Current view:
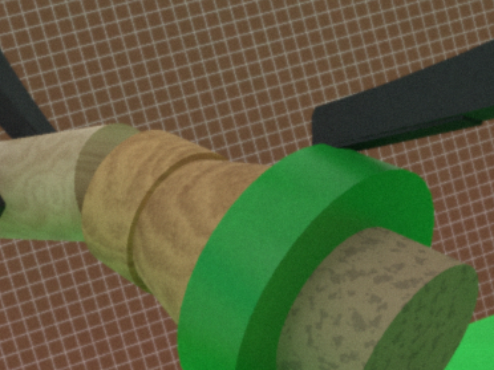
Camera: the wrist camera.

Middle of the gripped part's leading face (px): (138, 200)
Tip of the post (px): (120, 183)
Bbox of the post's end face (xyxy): [74, 123, 162, 242]
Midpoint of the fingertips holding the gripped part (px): (326, 290)
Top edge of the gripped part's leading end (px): (155, 129)
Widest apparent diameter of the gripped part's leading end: 145 px
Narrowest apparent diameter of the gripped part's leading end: 97 px
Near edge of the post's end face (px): (74, 185)
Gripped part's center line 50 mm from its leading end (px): (348, 317)
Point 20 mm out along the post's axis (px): (193, 179)
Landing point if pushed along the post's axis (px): (120, 200)
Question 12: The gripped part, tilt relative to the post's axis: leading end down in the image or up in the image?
Up
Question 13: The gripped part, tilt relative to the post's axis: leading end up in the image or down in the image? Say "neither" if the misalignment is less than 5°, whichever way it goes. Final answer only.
Up
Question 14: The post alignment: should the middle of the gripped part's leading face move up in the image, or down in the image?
Up
